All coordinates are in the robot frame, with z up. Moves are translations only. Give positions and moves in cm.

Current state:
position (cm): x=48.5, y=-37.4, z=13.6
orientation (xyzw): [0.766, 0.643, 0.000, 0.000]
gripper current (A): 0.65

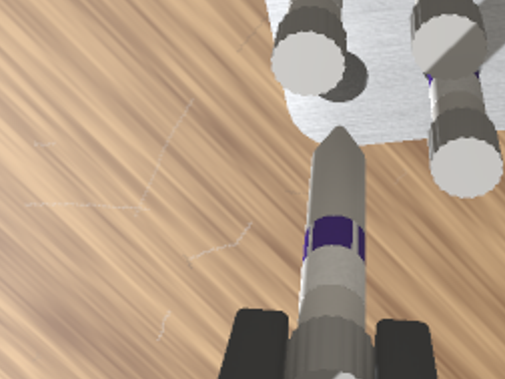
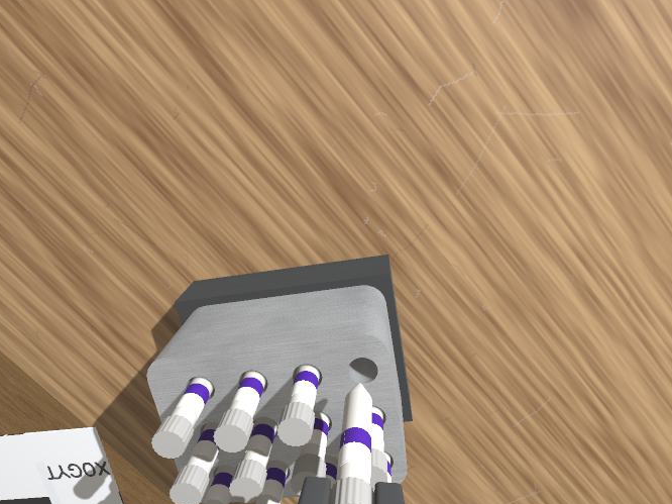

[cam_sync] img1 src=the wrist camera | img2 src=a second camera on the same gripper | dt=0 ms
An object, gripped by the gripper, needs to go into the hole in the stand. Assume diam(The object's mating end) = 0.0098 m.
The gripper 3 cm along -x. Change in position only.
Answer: x=-3.0, y=0.0, z=0.0
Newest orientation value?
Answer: [0.766, 0.643, 0.000, 0.000]
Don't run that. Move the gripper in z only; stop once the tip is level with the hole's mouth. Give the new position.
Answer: x=48.5, y=-37.4, z=12.2
